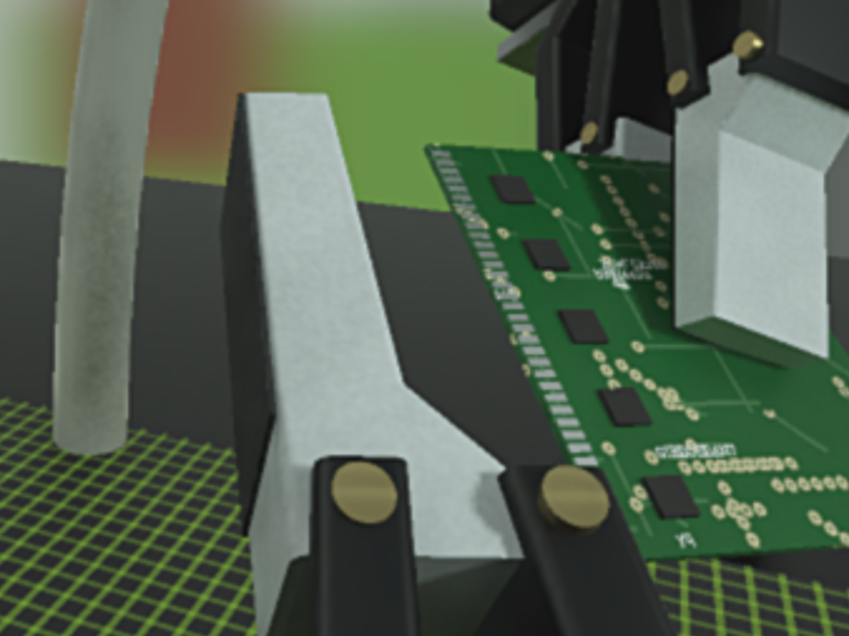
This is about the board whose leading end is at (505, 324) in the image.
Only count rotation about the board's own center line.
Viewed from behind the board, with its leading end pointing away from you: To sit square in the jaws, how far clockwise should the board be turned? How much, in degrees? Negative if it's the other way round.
-19
